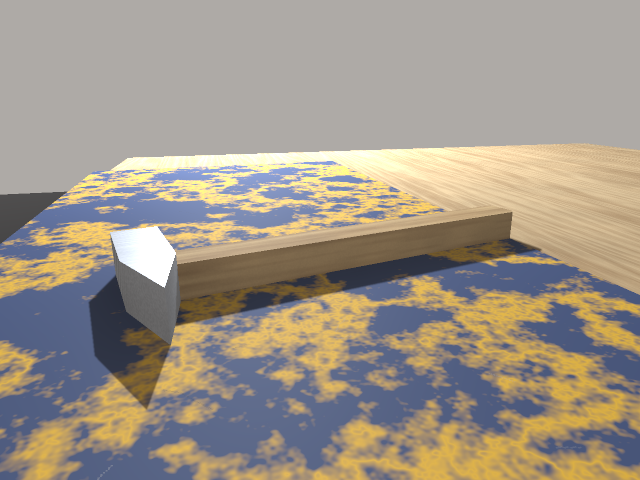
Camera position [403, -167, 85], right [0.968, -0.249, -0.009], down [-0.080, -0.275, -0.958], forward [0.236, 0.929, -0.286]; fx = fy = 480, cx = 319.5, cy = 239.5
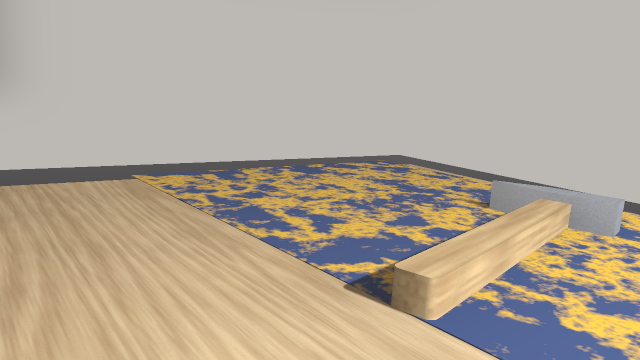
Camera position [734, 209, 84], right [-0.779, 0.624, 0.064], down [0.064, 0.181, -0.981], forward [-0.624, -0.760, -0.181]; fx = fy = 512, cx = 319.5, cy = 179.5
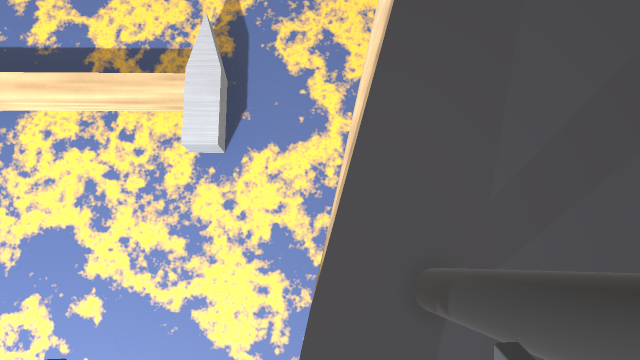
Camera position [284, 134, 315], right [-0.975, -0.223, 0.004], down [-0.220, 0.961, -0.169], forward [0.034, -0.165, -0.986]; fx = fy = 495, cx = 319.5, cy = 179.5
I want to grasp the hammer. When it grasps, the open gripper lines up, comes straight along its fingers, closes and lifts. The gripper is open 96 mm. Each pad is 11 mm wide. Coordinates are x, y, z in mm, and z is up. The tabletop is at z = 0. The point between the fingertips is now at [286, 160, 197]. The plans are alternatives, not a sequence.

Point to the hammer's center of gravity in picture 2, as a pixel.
[557, 211]

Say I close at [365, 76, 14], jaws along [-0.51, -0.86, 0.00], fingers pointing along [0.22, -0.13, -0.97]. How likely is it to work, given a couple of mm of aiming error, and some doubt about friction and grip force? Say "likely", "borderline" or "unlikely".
unlikely

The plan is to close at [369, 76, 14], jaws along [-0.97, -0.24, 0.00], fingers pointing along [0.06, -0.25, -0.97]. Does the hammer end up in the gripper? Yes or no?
Yes

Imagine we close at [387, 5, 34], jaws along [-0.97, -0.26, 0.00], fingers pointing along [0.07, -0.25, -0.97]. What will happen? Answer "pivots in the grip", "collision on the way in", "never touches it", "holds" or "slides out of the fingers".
never touches it

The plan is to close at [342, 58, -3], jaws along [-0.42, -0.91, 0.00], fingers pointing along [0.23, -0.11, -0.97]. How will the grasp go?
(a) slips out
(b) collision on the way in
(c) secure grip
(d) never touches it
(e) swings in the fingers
b

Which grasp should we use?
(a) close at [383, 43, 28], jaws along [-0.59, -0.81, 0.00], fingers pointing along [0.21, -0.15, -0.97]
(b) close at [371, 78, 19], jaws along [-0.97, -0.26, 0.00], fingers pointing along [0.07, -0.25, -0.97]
(b)
